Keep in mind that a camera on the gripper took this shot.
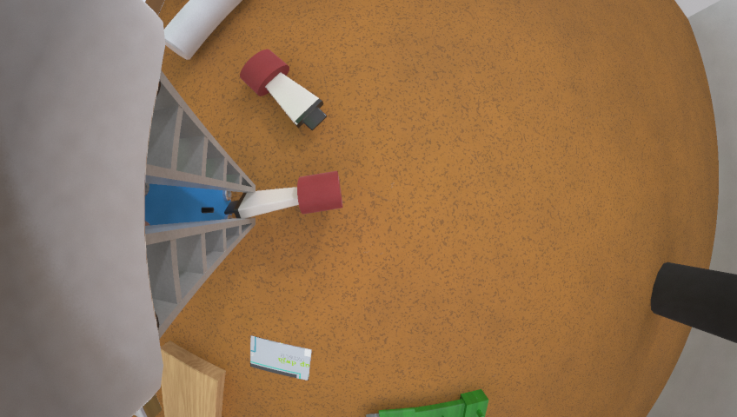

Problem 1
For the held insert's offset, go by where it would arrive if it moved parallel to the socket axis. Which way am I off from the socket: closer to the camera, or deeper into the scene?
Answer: Deeper into the scene.

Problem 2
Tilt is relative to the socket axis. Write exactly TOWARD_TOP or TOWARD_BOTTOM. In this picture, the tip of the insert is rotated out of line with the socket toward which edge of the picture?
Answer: TOWARD_BOTTOM

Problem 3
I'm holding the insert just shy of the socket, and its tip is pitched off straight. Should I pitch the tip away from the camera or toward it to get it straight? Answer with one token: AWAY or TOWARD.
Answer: AWAY

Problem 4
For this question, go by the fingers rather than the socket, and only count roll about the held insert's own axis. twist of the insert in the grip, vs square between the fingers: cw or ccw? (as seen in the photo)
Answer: ccw

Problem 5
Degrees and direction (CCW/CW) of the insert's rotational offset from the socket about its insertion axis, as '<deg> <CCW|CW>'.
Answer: 30 CCW

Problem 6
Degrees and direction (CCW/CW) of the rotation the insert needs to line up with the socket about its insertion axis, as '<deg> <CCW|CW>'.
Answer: 30 CW

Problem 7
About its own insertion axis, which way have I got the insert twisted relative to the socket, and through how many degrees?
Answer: Counterclockwise, through 30 degrees.
